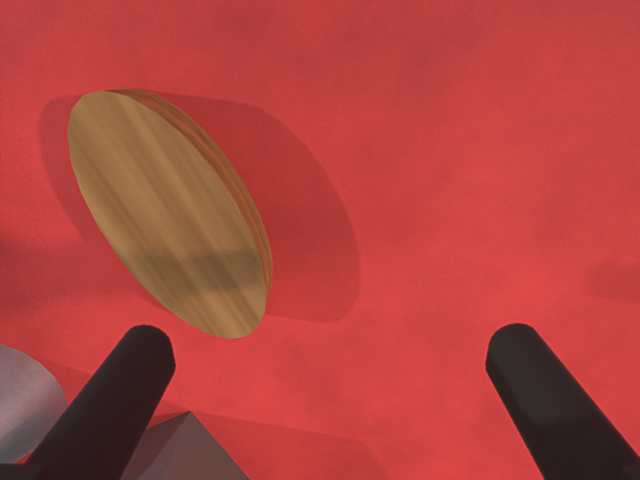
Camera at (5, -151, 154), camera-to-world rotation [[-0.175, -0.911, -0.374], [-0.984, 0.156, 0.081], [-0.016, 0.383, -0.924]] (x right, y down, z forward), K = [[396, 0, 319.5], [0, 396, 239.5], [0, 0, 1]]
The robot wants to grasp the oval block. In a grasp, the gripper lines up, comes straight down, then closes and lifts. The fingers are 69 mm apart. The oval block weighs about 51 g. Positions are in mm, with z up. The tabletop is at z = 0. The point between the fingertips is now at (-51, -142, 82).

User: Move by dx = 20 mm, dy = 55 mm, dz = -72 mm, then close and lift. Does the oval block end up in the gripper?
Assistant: Yes

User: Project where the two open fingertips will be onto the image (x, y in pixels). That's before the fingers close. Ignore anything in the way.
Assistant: (86, 208) and (266, 206)

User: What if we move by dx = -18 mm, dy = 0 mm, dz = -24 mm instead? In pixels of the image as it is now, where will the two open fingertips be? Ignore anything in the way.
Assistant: (222, 348) and (456, 348)

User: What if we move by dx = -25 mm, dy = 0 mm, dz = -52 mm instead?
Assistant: (245, 315) and (434, 314)

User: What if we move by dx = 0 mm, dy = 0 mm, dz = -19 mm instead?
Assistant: (200, 306) and (459, 305)
